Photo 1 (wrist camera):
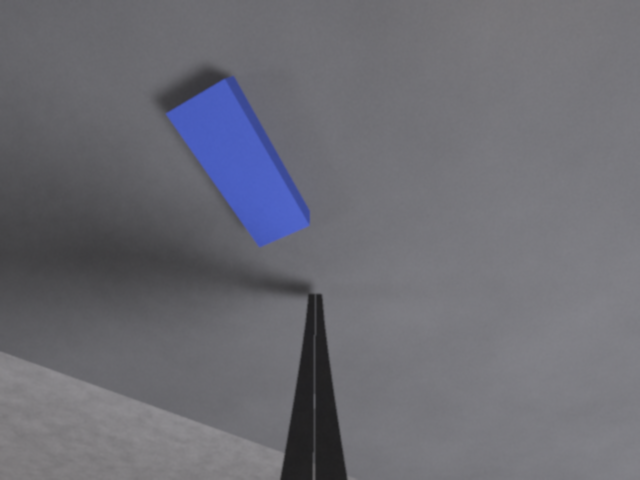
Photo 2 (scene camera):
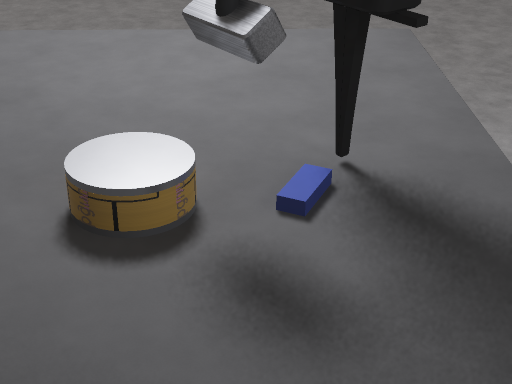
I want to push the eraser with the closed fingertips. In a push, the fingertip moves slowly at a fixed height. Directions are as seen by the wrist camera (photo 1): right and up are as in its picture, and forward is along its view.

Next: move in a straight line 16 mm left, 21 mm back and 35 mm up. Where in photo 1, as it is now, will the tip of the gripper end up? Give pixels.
[272, 216]

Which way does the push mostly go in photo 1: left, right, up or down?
up

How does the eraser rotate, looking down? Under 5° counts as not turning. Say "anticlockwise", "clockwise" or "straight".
straight
